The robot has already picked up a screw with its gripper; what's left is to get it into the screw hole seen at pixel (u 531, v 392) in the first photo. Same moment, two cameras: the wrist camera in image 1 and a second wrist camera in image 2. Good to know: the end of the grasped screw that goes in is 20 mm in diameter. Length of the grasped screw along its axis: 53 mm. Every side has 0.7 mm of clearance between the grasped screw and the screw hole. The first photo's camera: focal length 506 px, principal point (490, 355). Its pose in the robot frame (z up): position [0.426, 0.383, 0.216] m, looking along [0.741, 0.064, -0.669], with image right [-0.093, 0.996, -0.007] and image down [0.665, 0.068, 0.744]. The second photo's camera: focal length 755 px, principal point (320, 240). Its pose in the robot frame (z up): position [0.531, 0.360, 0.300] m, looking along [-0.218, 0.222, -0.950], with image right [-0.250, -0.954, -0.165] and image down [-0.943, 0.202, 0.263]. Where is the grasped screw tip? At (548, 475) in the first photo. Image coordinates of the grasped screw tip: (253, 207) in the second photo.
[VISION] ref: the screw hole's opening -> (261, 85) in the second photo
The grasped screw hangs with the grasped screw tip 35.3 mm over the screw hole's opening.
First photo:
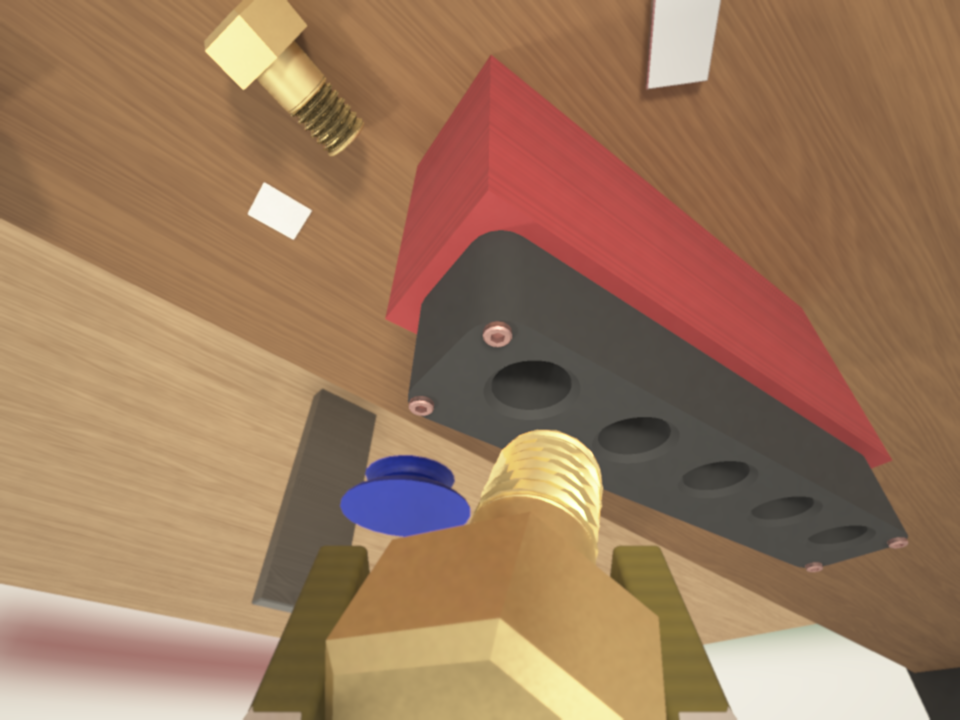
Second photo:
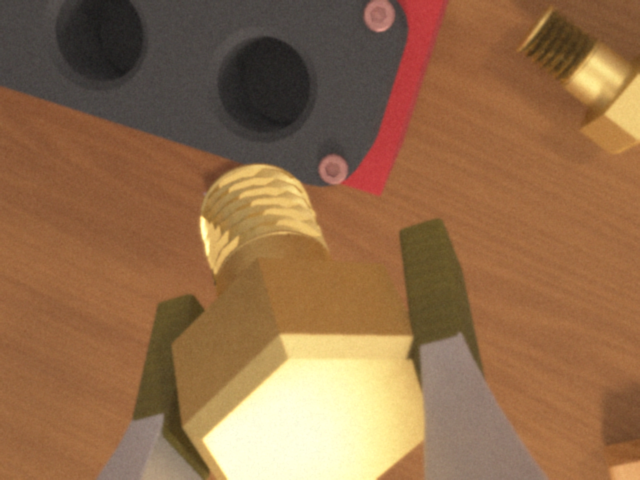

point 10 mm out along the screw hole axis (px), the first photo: (533, 424)
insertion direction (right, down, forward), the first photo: [0.01, -0.74, 0.67]
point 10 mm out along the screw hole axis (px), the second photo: (249, 89)
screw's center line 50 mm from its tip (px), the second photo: (319, 419)
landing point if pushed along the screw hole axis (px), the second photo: (292, 172)
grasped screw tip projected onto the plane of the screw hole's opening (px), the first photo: (538, 338)
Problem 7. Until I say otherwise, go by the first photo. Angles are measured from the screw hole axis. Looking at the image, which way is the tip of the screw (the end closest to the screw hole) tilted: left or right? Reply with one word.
right
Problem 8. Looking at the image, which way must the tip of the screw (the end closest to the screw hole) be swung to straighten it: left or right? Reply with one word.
left
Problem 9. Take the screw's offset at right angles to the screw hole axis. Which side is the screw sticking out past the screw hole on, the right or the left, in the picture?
right
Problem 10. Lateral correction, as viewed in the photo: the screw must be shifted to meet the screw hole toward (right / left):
Left
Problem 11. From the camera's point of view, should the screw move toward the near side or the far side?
Toward the far side.
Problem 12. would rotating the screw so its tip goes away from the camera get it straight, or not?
no
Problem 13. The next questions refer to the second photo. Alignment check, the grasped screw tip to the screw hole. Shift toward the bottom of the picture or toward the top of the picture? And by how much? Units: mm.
up, 19.3 mm
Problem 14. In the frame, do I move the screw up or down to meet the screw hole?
up
